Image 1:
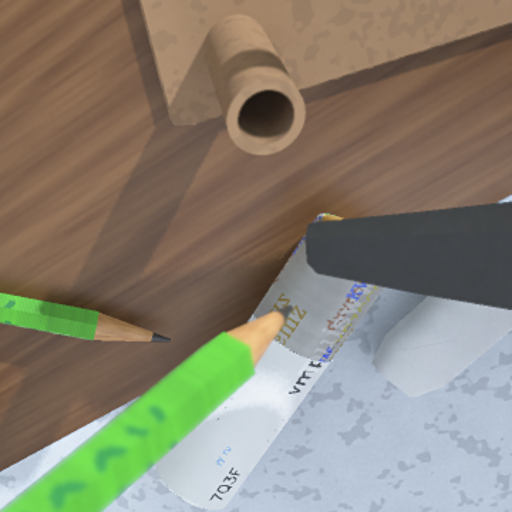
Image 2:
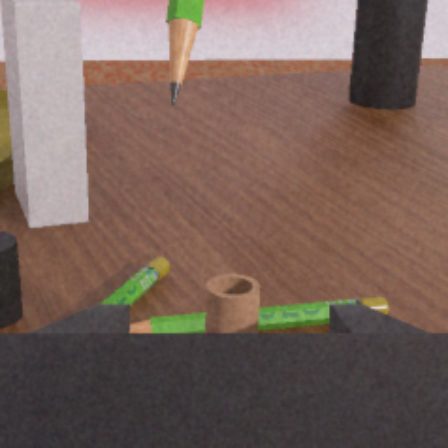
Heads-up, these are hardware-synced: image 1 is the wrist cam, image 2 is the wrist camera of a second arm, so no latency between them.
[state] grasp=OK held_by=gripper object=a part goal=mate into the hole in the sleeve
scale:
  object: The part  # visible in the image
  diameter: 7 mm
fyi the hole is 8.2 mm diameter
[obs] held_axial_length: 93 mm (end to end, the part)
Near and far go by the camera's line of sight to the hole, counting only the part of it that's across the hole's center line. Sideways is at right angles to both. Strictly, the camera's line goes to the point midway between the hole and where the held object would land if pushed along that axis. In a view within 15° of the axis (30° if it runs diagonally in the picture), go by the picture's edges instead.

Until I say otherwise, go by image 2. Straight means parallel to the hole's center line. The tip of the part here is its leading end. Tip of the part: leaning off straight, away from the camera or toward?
Toward

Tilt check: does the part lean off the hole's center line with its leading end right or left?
Left

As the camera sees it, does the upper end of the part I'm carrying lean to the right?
Yes

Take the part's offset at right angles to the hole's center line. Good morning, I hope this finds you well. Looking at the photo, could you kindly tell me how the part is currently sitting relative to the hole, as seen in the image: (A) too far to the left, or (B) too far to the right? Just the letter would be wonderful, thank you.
A

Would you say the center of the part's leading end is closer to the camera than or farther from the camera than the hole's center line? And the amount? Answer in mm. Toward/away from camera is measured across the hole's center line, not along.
2.9 mm farther

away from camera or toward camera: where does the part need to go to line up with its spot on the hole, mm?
toward camera, 2.9 mm

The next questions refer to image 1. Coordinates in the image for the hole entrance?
[265, 117]

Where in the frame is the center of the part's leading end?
[290, 307]

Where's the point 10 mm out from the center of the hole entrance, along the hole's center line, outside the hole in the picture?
[274, 137]

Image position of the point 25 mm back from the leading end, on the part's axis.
[192, 391]

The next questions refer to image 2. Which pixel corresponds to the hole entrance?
[233, 285]

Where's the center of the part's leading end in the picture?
[173, 103]

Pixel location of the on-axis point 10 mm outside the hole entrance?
[234, 242]

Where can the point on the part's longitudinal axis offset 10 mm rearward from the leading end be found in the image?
[179, 55]

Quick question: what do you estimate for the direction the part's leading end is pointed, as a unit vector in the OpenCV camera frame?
[-0.11, 0.98, -0.17]

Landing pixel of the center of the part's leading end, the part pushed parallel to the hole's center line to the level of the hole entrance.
[172, 278]

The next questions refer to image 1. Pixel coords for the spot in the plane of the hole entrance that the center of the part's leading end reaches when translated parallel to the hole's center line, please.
[255, 202]

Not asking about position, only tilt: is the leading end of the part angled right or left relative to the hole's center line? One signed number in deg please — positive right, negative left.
30
